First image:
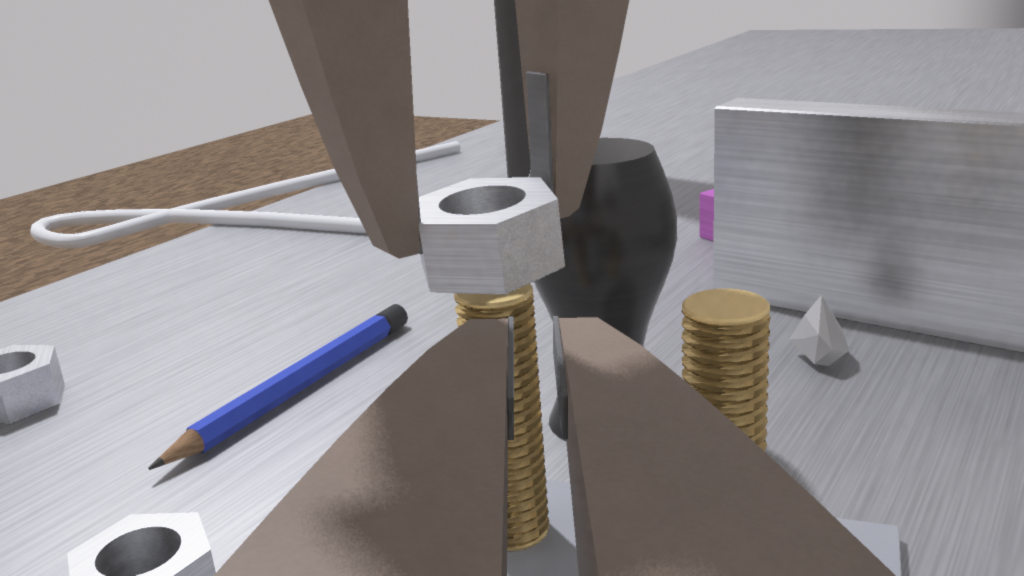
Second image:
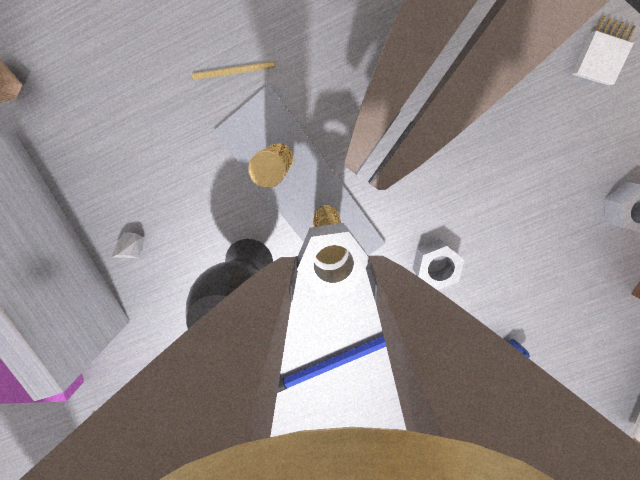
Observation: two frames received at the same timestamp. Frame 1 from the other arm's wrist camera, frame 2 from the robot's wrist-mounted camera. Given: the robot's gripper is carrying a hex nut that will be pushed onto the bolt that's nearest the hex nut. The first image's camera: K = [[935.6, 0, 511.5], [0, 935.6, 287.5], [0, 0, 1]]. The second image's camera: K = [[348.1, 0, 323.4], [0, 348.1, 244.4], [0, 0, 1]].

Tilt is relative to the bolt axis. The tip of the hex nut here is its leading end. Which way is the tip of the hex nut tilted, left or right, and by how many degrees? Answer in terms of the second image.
Left, 4 degrees

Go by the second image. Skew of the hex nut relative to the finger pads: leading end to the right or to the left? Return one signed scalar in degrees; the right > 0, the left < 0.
-5
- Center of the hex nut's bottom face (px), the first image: (491, 266)
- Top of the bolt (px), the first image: (493, 288)
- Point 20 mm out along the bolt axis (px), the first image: (485, 189)
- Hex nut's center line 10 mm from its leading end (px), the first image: (484, 217)
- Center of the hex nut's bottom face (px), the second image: (330, 252)
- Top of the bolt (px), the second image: (329, 249)
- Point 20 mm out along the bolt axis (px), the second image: (331, 266)
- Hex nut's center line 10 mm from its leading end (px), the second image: (332, 261)
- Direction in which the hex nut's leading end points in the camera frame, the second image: [-0.09, -0.32, 0.94]
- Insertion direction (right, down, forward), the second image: [-0.02, -0.33, 0.94]
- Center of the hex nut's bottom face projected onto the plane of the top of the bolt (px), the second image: (329, 249)
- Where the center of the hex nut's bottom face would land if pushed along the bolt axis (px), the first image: (493, 288)

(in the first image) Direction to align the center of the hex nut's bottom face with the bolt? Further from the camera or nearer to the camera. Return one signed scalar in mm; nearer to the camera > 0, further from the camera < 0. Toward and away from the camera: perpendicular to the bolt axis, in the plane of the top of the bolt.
0.0
